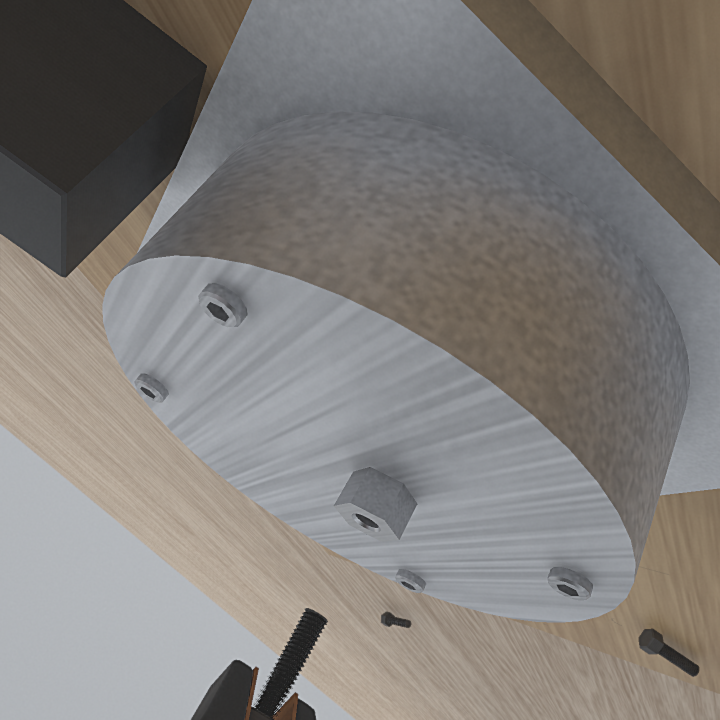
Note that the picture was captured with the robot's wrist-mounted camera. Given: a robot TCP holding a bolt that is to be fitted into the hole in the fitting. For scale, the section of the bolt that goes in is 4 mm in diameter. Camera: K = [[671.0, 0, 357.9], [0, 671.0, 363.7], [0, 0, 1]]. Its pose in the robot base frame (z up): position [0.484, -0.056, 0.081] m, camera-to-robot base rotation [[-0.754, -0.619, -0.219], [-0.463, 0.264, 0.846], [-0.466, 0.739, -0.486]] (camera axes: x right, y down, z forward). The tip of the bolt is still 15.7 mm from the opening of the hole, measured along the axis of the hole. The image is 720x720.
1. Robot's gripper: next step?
It's lined up and straight, so slide it straight in.
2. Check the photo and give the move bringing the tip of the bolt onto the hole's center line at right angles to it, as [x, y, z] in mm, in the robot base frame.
[0.0, 0.1, 0.0]
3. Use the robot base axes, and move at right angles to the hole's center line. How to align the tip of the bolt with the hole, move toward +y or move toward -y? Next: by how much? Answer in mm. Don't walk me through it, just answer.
+y, 0.1 mm
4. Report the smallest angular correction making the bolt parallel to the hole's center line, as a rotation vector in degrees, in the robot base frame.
[0, 0, 0]
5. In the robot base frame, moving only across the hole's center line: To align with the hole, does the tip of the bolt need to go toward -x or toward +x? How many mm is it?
0.0 mm
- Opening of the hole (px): (366, 522)
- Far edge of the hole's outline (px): (364, 526)
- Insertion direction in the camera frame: [0.47, -0.74, 0.49]
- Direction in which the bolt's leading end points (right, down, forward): [0.47, -0.74, 0.49]
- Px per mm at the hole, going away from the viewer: 2.0
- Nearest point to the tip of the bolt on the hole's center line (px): (316, 614)
